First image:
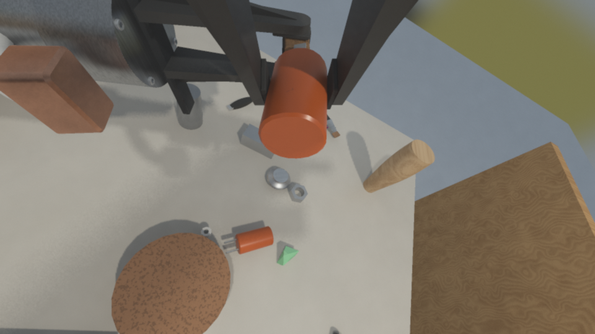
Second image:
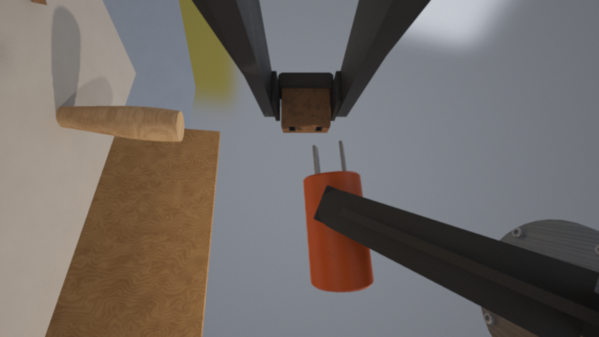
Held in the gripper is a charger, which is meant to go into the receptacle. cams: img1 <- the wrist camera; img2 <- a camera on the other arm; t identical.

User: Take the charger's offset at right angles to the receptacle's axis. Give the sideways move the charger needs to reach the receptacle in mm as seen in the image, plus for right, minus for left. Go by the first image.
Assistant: -4.1 mm

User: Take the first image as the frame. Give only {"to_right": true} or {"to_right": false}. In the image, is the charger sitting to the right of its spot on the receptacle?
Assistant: {"to_right": true}

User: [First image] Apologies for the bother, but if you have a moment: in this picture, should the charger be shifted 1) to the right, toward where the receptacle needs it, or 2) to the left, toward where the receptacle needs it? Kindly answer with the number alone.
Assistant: 2

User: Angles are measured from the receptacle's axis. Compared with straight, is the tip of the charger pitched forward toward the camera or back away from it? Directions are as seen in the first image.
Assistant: The tip is pitched back away from the camera.

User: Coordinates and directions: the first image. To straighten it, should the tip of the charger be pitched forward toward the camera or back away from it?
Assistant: The tip should be pitched forward toward the camera.

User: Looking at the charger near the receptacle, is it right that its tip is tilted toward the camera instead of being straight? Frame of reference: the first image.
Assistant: No

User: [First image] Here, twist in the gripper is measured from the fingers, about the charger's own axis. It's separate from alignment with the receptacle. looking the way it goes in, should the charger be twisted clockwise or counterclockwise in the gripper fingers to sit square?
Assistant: clockwise

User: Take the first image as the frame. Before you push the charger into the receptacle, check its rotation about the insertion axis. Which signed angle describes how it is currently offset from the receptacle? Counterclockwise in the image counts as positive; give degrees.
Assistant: +18°

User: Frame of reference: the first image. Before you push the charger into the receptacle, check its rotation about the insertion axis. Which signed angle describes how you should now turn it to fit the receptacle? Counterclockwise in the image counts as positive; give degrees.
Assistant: -18°

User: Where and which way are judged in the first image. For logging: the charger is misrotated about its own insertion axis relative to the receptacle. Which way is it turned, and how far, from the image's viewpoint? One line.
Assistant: counterclockwise 18 degrees

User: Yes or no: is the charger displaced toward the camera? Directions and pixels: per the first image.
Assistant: Yes

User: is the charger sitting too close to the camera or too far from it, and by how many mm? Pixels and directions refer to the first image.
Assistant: too close to the camera, 10.5 mm

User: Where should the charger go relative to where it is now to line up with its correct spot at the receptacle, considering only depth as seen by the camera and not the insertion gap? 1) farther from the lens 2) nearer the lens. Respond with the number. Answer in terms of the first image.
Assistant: 1

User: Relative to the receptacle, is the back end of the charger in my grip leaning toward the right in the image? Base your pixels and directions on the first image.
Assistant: No

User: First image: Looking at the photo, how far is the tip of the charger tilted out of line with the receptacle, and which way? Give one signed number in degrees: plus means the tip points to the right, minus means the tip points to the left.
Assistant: 5°

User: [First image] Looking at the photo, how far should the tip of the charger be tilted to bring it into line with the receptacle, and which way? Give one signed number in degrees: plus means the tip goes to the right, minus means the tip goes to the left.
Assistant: -5°
